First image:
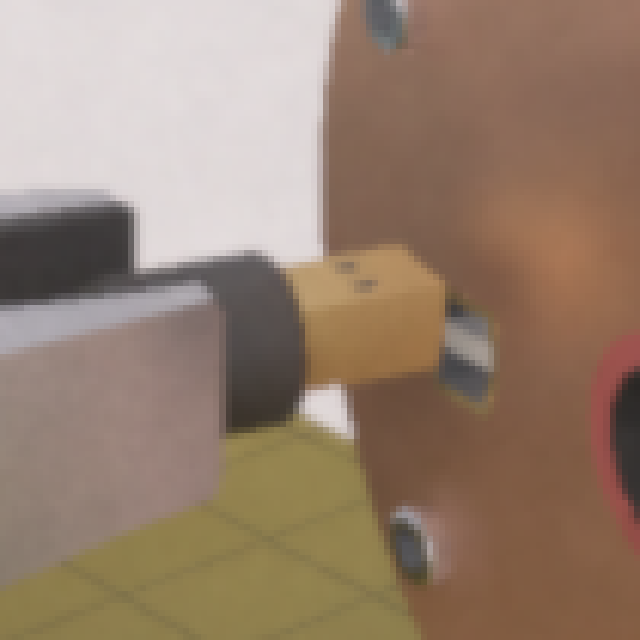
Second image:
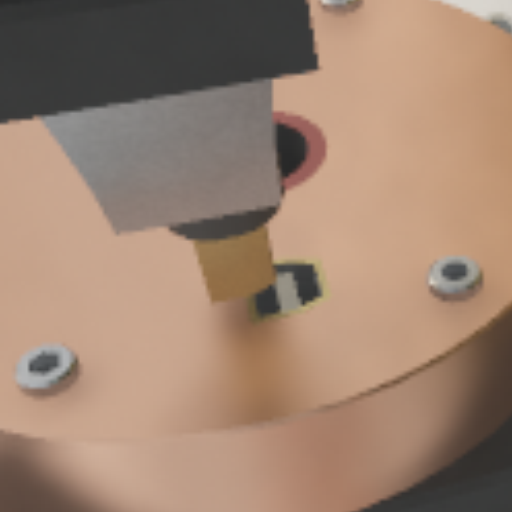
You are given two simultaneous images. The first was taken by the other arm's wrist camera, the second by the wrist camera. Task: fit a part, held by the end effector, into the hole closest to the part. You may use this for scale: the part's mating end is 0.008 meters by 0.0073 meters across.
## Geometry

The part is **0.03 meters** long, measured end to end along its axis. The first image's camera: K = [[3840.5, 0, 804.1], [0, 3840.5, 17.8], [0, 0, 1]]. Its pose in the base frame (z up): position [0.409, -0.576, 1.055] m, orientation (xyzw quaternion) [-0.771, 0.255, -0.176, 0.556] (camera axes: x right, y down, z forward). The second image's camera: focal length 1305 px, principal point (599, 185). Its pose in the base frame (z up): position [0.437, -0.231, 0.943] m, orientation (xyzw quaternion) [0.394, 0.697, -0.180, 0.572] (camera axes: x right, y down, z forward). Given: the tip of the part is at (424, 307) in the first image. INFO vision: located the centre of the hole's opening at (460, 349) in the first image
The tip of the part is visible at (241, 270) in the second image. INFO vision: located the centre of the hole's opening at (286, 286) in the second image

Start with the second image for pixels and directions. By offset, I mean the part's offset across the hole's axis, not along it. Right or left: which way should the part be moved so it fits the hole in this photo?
right
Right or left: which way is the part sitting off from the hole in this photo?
left
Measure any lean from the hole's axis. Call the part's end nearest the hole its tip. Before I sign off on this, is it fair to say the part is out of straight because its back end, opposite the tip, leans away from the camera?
No
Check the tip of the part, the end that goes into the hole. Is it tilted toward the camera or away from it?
Away from it
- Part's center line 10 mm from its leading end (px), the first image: (301, 331)
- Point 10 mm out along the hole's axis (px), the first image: (348, 384)
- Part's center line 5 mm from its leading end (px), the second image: (233, 242)
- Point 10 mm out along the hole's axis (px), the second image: (274, 220)
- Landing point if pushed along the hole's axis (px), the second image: (245, 292)
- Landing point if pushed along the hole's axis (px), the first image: (461, 296)
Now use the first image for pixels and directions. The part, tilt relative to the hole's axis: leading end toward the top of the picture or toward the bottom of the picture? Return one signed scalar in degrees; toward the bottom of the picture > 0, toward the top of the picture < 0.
6
